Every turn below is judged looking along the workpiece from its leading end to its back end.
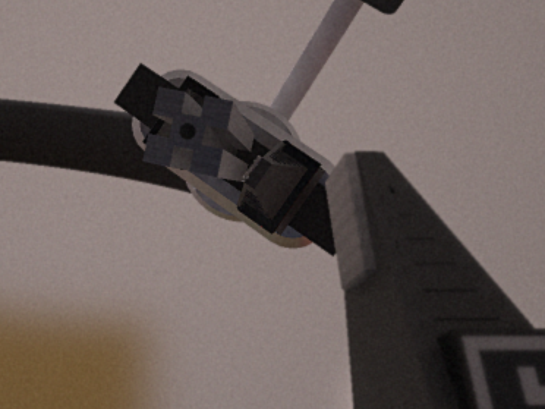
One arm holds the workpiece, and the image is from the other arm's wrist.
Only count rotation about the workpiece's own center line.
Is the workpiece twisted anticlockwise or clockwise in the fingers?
anticlockwise
